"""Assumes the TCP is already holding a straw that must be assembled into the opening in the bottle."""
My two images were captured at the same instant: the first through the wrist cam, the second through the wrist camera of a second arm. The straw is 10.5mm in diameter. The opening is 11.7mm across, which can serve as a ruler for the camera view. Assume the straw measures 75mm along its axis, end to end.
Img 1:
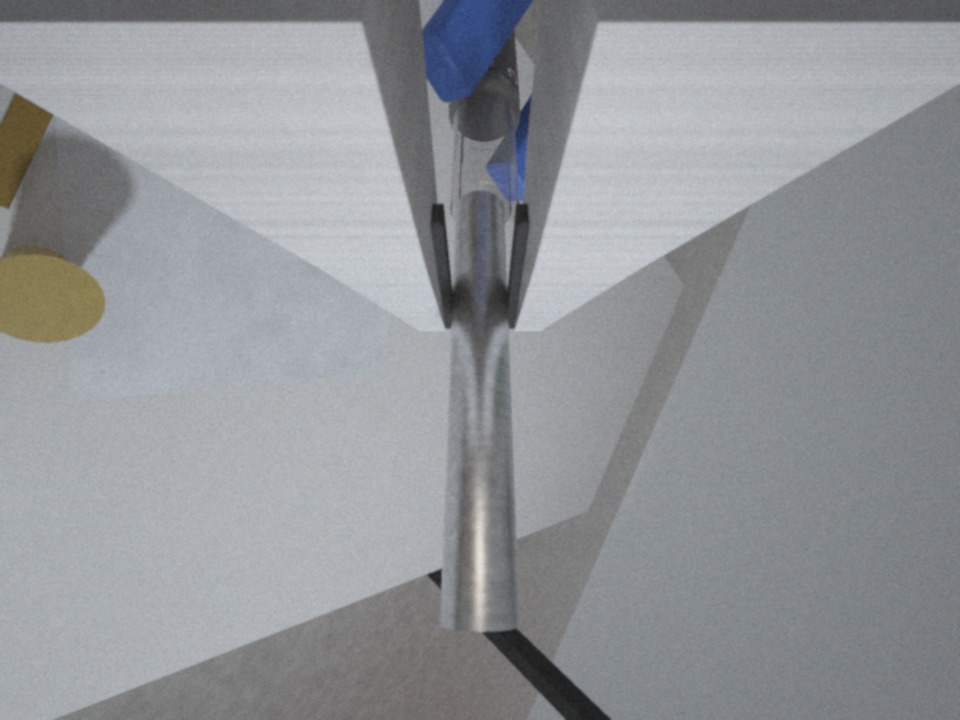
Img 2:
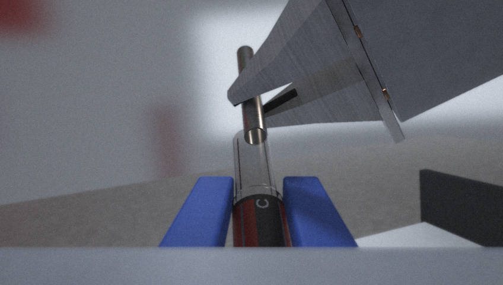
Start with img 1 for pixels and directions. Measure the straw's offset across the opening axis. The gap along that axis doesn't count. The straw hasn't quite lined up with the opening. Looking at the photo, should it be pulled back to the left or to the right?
It should be pulled back to the right.
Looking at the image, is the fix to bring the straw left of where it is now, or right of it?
The fix is to bring it right.
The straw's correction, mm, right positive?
1.1 mm
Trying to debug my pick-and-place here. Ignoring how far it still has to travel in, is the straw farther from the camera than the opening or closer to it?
Closer
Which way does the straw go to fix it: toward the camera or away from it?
Away from the camera, 2.3 mm.
